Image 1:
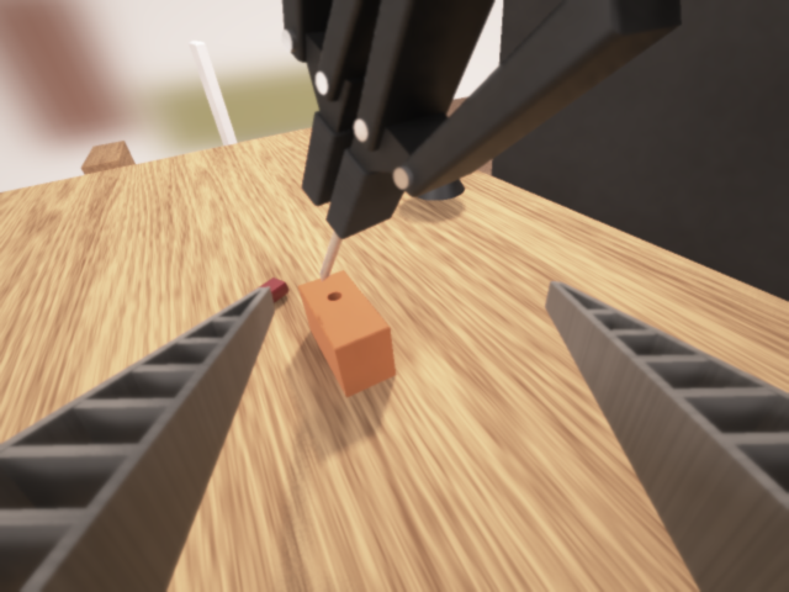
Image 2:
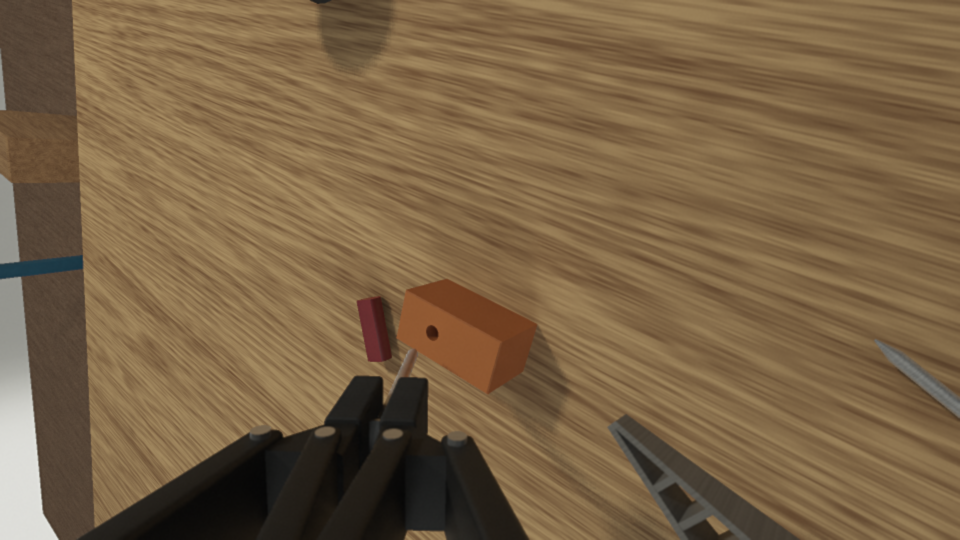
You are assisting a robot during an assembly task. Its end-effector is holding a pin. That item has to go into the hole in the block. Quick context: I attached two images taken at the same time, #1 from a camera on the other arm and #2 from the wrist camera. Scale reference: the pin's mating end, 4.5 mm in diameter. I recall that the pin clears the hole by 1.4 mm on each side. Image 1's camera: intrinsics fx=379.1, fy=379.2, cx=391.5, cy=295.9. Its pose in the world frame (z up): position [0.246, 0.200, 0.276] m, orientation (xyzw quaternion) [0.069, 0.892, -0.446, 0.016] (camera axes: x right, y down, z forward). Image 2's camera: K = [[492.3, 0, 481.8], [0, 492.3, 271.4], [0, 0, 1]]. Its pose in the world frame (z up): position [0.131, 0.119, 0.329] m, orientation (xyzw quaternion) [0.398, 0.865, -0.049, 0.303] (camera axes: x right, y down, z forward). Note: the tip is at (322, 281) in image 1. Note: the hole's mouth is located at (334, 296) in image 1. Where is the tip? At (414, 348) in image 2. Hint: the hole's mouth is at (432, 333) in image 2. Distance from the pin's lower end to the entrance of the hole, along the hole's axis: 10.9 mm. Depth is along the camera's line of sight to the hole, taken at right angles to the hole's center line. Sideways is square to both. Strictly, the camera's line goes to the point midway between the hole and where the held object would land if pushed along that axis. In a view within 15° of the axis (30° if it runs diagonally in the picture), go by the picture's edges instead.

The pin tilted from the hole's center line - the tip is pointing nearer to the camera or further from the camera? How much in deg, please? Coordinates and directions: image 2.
Further, 31°
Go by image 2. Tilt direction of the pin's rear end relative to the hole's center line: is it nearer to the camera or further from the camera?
Nearer
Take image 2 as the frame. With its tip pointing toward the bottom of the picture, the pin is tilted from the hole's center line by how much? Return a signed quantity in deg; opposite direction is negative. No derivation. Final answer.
-14
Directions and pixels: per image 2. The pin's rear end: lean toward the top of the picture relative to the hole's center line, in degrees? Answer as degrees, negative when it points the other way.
-14
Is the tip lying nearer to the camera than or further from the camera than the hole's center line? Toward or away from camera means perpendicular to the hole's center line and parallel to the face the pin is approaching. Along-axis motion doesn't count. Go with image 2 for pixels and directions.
Further
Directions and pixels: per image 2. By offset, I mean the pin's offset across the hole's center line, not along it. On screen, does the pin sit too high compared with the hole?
No
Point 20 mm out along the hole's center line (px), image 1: (326, 260)
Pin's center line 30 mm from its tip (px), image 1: (335, 244)
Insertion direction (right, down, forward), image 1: [0.09, 0.79, 0.60]
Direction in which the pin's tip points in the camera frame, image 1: [-0.32, 0.45, 0.83]
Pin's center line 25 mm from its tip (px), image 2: (405, 370)
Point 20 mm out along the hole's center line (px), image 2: (400, 345)
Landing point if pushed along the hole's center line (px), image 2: (431, 342)
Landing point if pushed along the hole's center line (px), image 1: (326, 300)
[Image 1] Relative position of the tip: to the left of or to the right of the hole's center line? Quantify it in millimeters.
Left, 4 mm
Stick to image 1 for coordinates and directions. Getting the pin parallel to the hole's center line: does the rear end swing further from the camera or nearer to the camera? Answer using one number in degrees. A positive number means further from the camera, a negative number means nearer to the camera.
30
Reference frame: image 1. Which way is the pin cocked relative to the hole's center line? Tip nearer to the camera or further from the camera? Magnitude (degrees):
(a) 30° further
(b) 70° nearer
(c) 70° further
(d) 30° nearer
a
